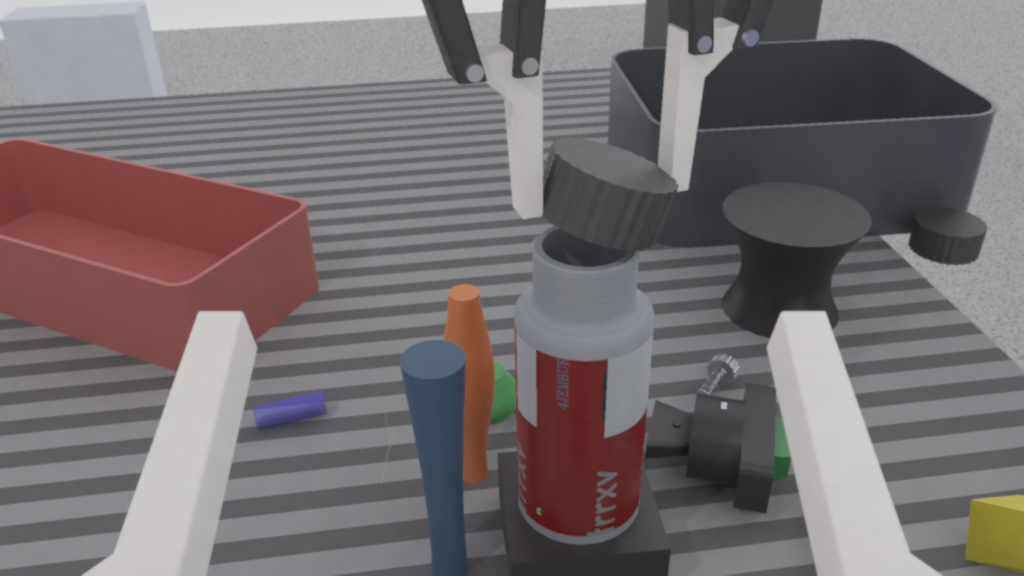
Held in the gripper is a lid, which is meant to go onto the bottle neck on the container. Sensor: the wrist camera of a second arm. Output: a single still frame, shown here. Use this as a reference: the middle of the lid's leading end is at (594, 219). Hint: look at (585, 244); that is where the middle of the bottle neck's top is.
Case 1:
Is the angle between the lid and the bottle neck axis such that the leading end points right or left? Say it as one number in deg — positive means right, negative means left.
-17
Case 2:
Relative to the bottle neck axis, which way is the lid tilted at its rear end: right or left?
right
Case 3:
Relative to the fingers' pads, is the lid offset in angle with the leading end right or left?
left
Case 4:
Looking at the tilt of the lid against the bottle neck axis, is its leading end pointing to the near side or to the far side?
near side
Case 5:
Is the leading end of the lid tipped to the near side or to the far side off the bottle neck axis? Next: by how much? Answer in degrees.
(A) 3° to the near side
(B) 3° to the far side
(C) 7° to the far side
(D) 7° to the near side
D
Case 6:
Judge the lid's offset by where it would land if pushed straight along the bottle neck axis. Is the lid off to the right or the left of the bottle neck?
It's off to the right.
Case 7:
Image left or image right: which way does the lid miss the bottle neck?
Image right
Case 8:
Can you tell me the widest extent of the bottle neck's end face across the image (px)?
103
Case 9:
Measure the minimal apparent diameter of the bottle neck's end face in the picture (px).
49
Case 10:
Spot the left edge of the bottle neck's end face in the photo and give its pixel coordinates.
(534, 243)
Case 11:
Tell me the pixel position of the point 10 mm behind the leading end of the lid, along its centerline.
(605, 190)
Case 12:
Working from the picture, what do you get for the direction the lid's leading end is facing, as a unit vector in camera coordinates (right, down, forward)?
[-0.29, 0.86, 0.43]
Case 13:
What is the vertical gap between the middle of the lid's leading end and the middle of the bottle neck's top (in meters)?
0.0081
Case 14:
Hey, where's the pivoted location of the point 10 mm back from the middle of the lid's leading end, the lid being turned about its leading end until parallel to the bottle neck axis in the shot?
(595, 190)
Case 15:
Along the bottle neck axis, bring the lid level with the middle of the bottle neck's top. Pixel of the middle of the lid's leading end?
(594, 243)
